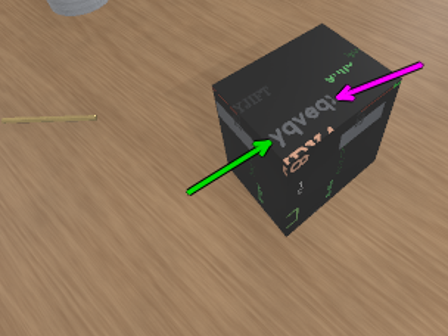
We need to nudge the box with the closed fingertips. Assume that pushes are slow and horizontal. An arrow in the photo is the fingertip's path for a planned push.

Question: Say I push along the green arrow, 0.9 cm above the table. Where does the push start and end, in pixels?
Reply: From (189, 192) to (268, 142)

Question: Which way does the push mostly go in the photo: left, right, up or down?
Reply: right

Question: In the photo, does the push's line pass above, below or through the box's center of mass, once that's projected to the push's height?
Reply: Above it

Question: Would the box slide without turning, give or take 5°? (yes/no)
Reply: no
